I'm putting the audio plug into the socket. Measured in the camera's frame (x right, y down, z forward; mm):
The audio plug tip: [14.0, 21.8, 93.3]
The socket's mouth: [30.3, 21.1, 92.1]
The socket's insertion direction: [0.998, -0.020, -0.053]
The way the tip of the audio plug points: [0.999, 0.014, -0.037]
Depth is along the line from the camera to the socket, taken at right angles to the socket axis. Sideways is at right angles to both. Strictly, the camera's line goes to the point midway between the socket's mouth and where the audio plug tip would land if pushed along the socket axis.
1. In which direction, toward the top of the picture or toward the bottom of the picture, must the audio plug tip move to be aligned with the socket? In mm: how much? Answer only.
0.3 mm up

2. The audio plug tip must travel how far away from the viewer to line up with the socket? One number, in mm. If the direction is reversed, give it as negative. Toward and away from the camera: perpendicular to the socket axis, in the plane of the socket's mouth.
-0.4

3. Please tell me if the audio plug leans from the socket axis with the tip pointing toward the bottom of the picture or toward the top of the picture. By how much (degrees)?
2 degrees down

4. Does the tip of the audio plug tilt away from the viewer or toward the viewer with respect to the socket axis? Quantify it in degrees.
1 degree away
